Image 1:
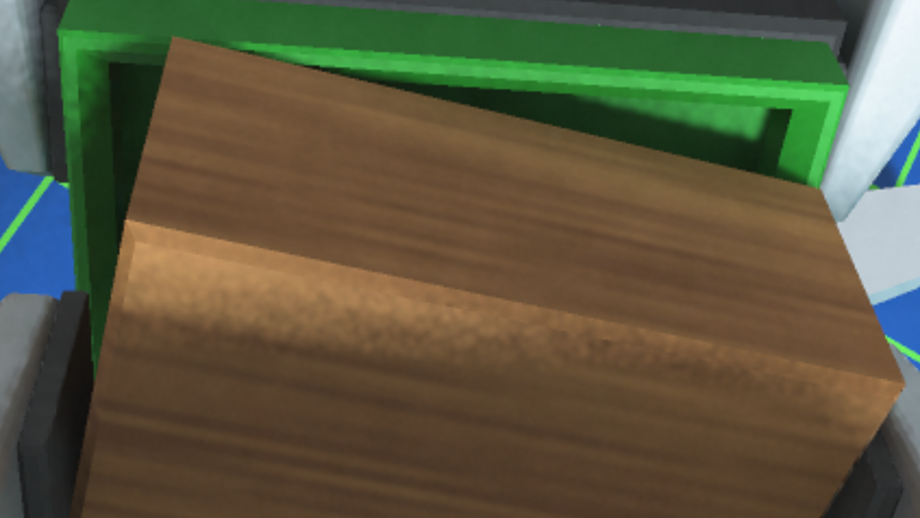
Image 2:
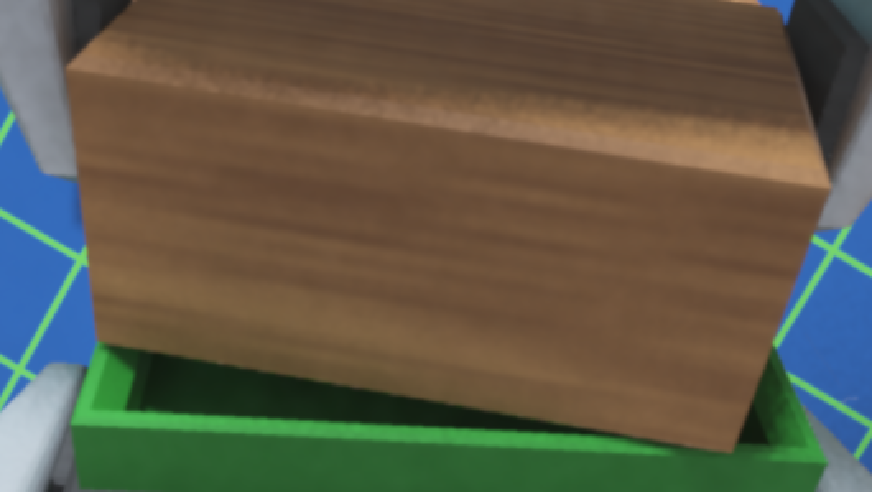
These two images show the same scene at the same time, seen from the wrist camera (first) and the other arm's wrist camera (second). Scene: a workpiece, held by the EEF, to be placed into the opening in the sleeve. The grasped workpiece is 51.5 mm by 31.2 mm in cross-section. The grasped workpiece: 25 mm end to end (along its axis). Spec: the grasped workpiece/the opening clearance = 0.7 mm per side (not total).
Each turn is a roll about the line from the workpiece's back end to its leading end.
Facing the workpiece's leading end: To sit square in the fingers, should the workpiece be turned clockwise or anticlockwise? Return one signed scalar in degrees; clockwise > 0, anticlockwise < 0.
+11

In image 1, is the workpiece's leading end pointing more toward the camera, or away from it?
Away
